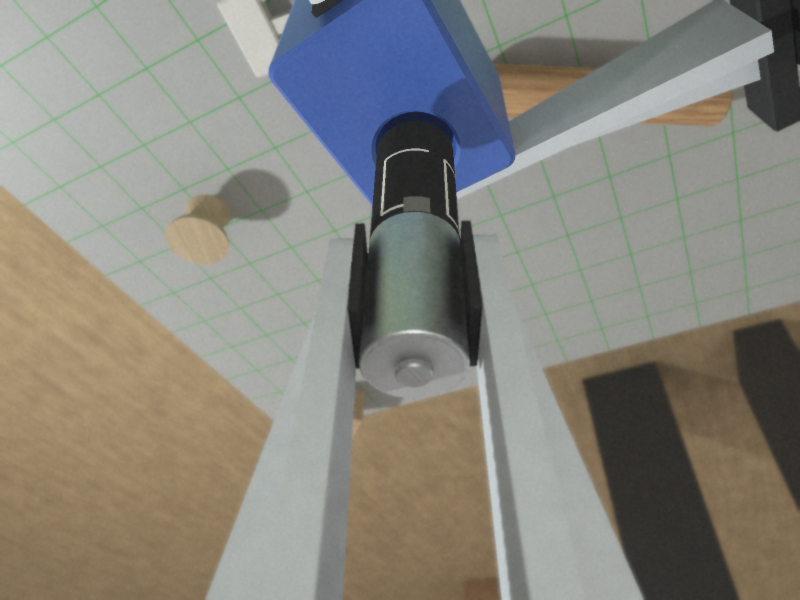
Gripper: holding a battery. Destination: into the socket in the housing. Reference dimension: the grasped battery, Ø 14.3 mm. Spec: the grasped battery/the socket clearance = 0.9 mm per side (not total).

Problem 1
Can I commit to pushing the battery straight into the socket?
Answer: Not yet. Shift the battery 0.30 cm away from the camera. Then push it straight in.
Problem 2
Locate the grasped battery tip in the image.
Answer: [415, 154]
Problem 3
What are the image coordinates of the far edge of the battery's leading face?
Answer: [414, 186]
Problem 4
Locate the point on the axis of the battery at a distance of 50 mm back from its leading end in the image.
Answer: [414, 369]
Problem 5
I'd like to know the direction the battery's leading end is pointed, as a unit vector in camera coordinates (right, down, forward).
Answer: [0.02, -0.73, 0.69]
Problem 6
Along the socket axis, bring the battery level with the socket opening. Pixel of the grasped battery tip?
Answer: [415, 137]
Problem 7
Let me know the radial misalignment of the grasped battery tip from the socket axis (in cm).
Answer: 0.30 cm
